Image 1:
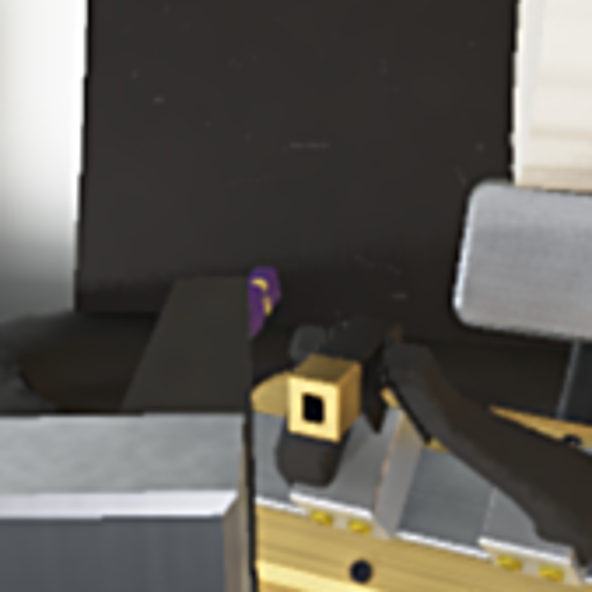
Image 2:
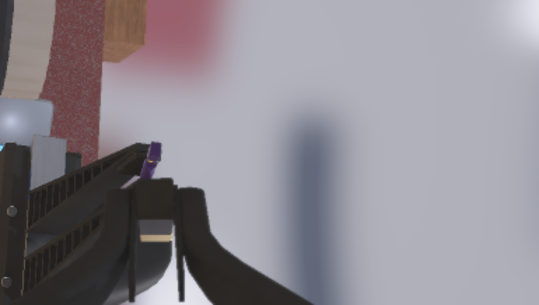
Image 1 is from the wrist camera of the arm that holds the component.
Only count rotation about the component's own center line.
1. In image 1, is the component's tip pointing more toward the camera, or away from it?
away

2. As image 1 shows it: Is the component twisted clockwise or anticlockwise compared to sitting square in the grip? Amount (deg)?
anticlockwise, 8°
